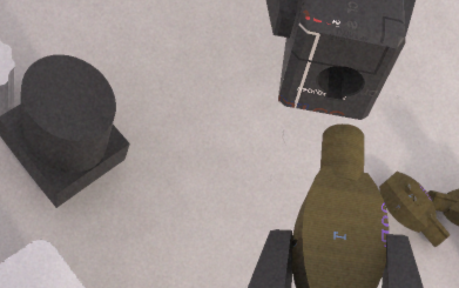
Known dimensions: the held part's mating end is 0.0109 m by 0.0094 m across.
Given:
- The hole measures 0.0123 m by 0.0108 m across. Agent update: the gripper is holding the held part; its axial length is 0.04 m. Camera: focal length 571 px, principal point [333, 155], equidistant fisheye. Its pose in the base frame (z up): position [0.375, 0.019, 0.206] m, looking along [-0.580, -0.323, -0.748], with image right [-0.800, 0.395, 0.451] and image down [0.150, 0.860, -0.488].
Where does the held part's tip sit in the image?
[343, 135]
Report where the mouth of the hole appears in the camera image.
[340, 82]
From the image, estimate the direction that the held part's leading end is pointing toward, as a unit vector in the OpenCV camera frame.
[0.05, -0.85, 0.53]
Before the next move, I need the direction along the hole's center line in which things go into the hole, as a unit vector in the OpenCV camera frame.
[0.05, -0.85, 0.53]
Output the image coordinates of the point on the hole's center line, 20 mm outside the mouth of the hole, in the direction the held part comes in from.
[336, 154]
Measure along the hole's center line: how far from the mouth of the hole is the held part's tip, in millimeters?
13.6 mm
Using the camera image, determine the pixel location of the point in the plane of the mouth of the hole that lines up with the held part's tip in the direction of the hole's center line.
[345, 87]
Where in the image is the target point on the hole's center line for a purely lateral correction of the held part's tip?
[337, 130]
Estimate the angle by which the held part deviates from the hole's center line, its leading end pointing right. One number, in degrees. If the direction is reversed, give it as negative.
0
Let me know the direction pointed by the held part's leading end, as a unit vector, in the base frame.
[-0.47, -0.88, 0.04]
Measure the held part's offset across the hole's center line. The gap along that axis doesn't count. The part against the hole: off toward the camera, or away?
away
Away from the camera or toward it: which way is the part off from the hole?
away
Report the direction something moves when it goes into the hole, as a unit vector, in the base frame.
[-0.47, -0.88, 0.04]
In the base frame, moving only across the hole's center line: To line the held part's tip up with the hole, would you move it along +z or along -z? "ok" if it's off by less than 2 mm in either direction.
ok
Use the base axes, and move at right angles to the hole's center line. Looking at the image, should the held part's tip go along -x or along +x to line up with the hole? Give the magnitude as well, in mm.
1.8 mm +x
